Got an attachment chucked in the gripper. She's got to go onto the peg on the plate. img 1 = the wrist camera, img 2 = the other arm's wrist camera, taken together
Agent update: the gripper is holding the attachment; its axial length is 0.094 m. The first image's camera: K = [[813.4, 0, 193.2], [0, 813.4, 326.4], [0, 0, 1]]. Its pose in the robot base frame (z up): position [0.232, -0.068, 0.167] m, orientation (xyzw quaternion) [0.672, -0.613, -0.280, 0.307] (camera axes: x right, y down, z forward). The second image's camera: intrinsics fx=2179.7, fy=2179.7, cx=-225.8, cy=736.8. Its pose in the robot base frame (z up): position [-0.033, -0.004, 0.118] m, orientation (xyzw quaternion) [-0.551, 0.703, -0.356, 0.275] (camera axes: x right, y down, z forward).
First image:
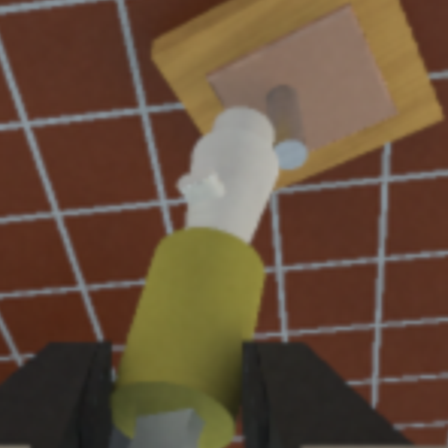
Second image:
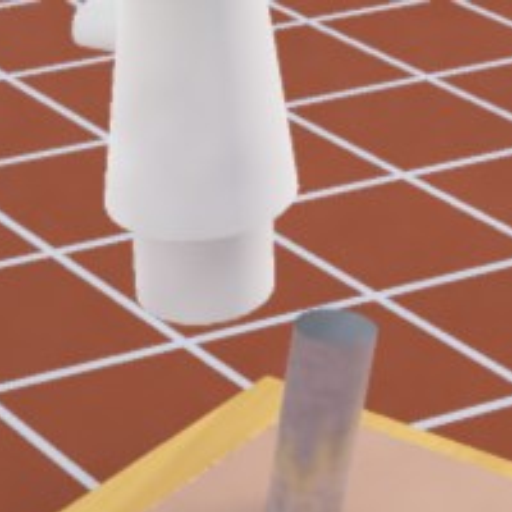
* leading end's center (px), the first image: [243, 132]
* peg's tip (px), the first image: [289, 155]
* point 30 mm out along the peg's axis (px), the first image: [301, 257]
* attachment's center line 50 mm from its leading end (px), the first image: [194, 324]
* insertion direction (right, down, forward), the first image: [0.00, -0.76, 0.65]
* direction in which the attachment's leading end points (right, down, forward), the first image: [0.19, -0.76, 0.62]
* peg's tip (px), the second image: [335, 326]
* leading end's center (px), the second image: [204, 290]
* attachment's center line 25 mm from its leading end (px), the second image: [193, 30]
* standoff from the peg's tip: 1.9 mm
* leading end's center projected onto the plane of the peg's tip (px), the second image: [202, 309]
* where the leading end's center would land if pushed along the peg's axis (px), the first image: [242, 126]

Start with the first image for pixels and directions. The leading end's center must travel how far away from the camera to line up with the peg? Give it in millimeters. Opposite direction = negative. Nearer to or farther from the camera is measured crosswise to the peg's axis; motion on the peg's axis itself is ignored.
8.3

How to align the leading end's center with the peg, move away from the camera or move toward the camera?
away

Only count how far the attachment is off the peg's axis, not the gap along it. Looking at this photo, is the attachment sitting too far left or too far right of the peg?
It's sitting too far left.

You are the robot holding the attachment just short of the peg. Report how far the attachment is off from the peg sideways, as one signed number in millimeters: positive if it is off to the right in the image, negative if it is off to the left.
-8.7 mm

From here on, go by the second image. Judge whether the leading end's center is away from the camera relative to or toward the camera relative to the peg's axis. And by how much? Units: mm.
away, 0.4 mm
